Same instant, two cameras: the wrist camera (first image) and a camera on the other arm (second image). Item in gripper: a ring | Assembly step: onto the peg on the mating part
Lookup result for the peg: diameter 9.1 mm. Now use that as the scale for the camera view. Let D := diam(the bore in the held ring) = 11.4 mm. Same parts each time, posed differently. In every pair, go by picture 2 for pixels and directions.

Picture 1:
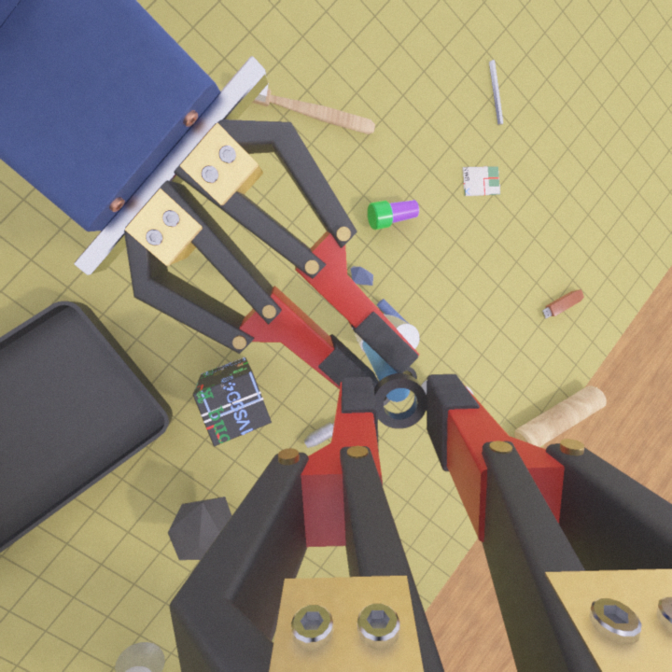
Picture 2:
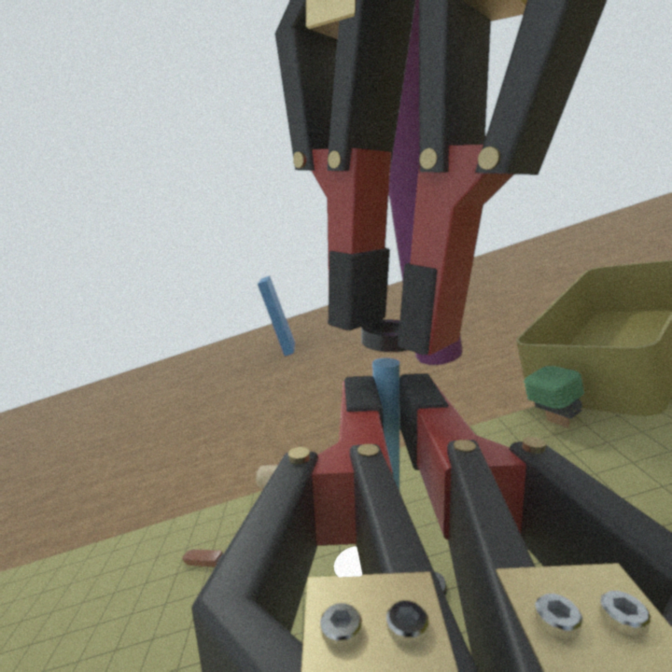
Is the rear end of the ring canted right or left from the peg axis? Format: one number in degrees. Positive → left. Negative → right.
-2.3

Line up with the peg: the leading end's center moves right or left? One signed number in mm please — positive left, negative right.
1

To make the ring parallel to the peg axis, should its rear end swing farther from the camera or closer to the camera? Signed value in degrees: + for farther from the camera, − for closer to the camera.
1.7

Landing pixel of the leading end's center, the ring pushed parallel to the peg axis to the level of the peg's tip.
(389, 363)

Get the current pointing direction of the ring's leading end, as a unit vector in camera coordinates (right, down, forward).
[0.01, 0.95, 0.32]

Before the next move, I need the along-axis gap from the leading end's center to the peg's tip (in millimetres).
7

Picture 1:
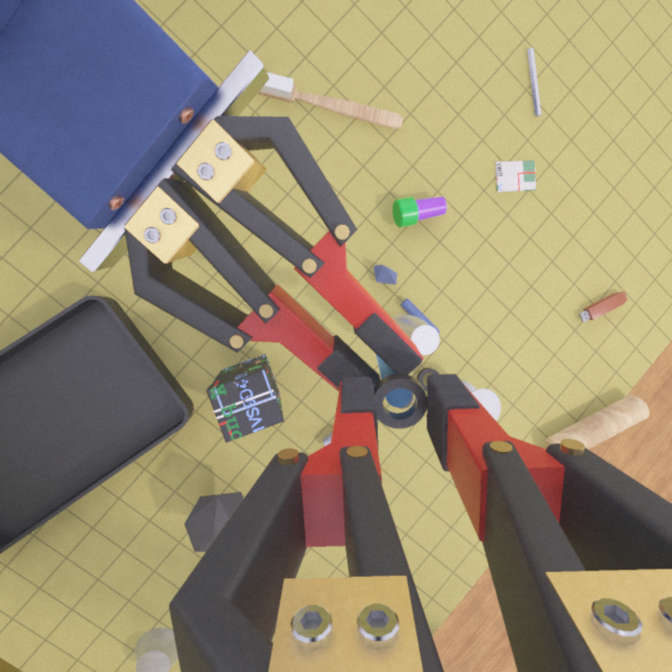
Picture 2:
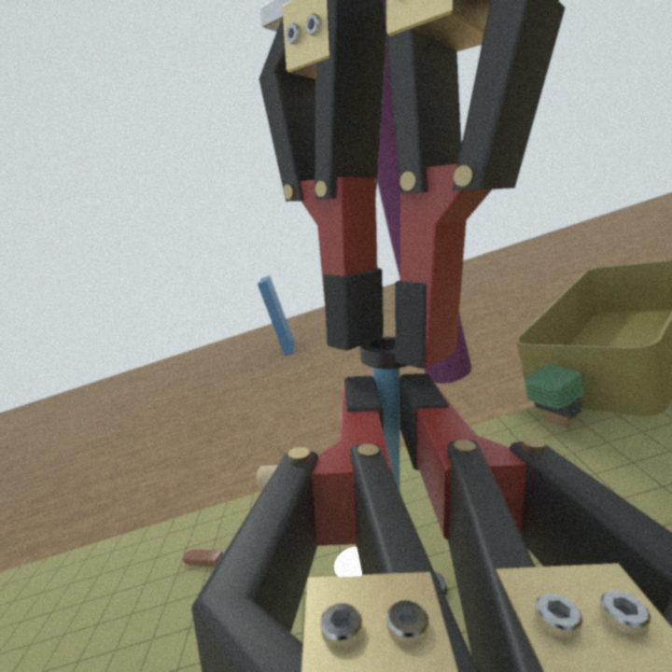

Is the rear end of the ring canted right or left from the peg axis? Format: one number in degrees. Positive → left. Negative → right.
-0.2

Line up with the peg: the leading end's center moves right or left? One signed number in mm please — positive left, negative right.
0

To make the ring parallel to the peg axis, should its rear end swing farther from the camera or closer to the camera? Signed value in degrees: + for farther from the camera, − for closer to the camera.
-0.1

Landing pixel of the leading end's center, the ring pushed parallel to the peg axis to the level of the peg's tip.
(387, 362)

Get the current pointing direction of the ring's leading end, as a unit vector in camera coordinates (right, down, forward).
[0.04, 0.96, 0.29]

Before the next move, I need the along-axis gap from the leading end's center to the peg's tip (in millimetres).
1

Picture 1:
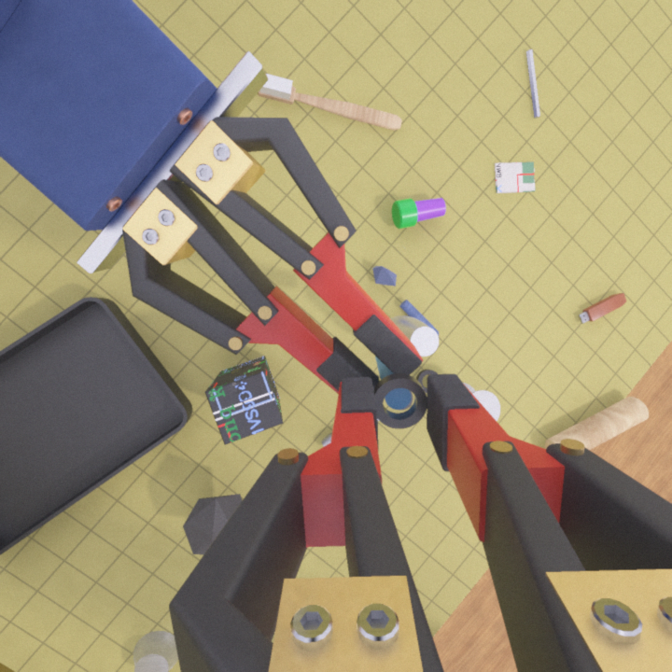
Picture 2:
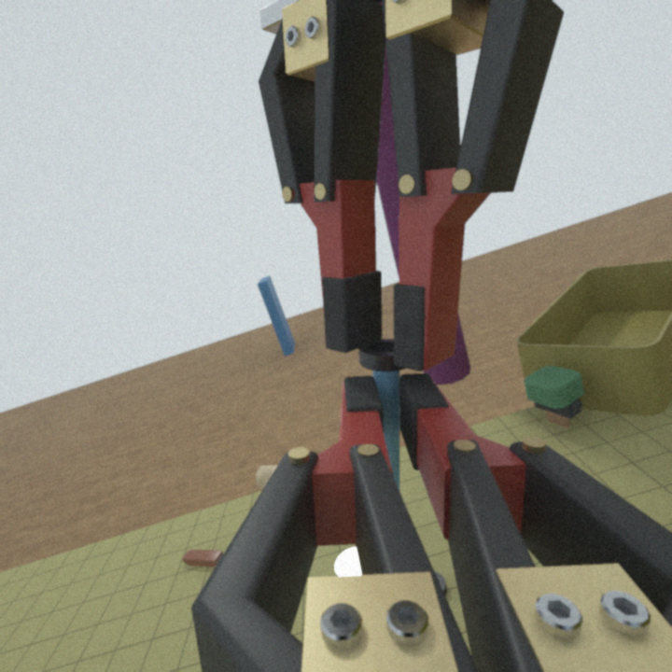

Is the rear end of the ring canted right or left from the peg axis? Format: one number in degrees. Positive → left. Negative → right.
0.0

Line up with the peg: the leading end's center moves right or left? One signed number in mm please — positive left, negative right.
0

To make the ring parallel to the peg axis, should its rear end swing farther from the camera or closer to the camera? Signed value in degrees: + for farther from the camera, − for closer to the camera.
0.0

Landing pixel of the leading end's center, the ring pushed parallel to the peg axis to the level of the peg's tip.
(386, 362)

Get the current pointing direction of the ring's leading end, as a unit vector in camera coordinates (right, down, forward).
[0.04, 0.96, 0.29]

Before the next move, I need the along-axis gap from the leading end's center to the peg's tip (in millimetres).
0

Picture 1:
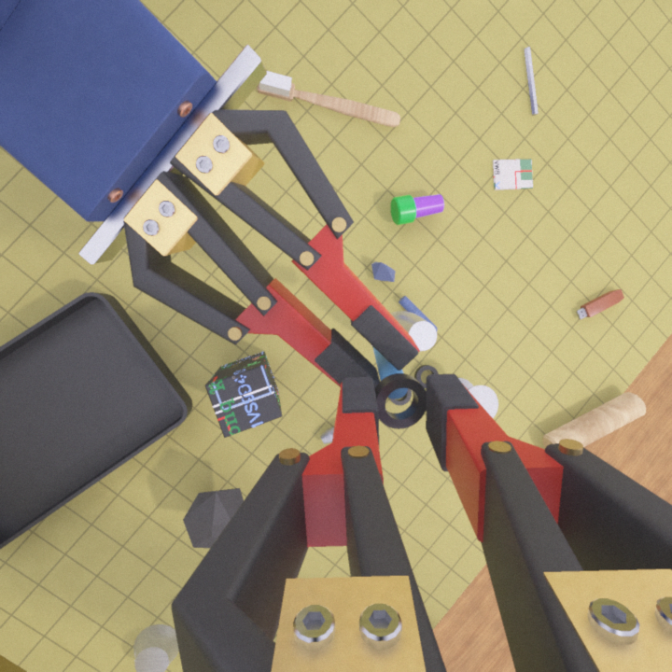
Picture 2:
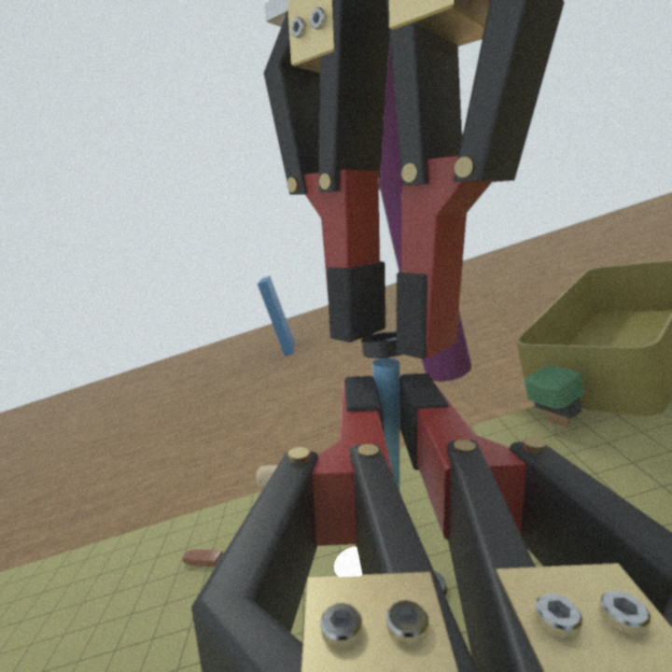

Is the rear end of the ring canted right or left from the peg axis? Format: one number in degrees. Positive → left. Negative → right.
8.6

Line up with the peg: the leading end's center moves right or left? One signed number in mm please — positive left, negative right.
1

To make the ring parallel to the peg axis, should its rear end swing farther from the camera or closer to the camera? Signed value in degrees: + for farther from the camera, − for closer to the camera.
-6.4

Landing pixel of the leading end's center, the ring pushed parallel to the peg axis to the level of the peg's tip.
(390, 360)

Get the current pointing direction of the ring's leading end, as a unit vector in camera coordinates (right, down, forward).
[0.18, 0.97, 0.16]

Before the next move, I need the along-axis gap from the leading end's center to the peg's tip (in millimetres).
3

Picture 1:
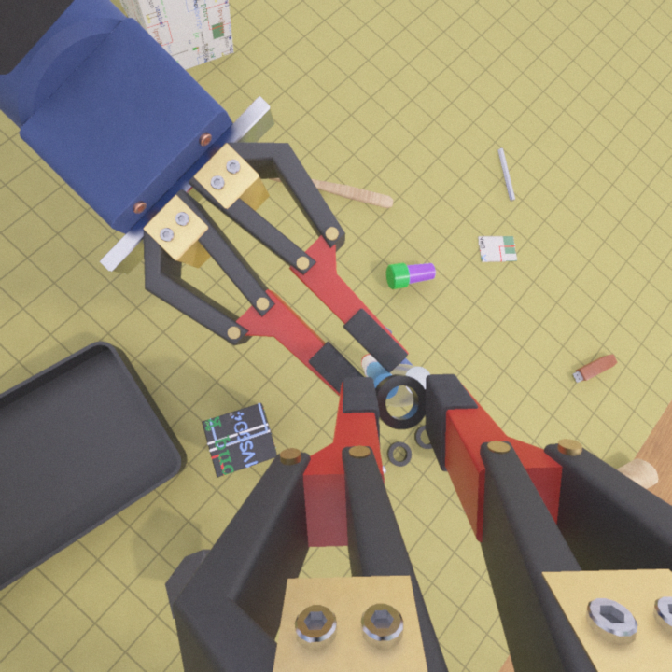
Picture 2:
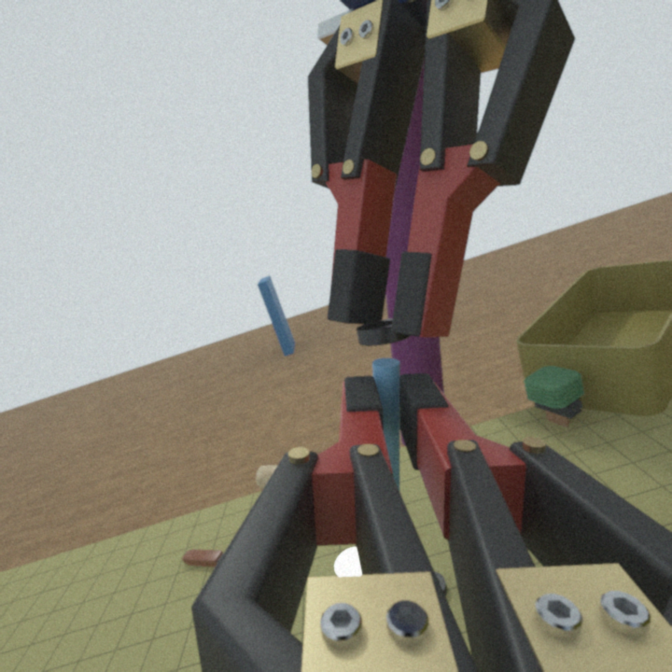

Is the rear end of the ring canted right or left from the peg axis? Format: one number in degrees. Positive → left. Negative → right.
9.1

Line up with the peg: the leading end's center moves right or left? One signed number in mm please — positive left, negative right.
0

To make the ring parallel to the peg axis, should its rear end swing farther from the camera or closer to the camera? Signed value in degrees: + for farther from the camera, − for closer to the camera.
-6.2

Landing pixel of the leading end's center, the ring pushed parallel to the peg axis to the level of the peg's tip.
(385, 357)

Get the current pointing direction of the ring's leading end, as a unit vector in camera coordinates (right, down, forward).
[0.19, 0.97, 0.16]

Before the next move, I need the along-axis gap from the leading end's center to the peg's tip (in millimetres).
7
